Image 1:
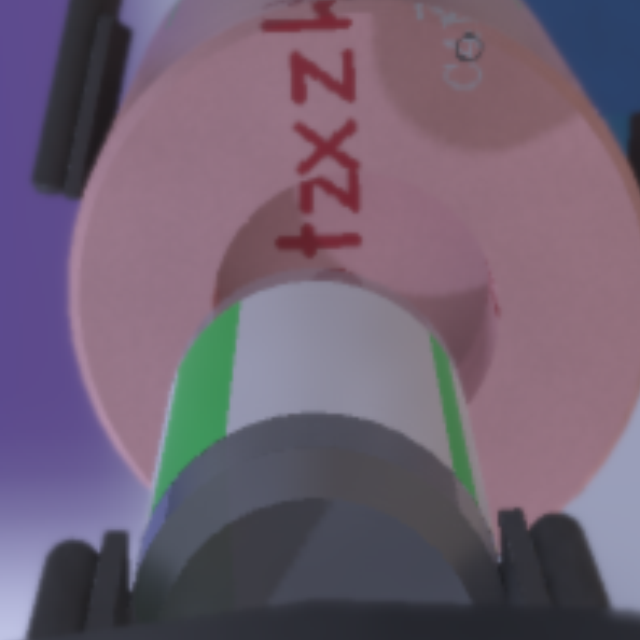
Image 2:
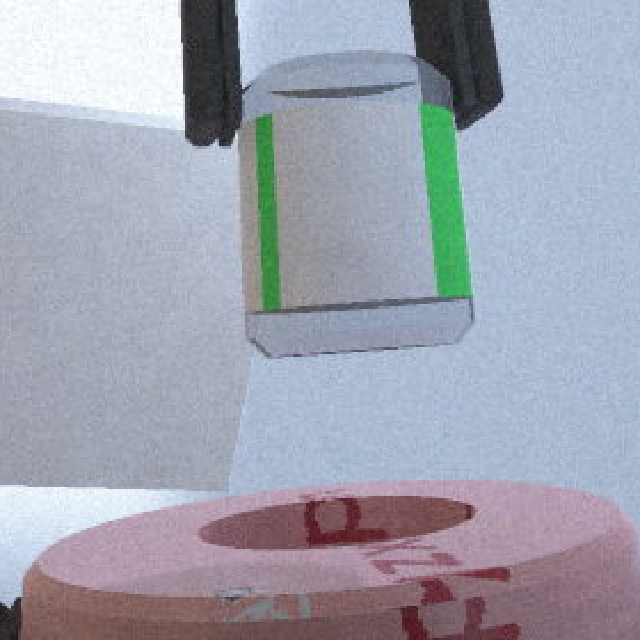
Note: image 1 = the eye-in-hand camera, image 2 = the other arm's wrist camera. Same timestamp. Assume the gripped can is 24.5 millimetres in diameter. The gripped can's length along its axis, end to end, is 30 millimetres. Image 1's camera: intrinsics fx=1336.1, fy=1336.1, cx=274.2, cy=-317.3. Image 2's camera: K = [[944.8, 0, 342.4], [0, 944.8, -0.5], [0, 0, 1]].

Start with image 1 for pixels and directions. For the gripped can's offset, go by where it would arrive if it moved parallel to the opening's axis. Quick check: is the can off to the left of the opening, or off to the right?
It's off to the left.
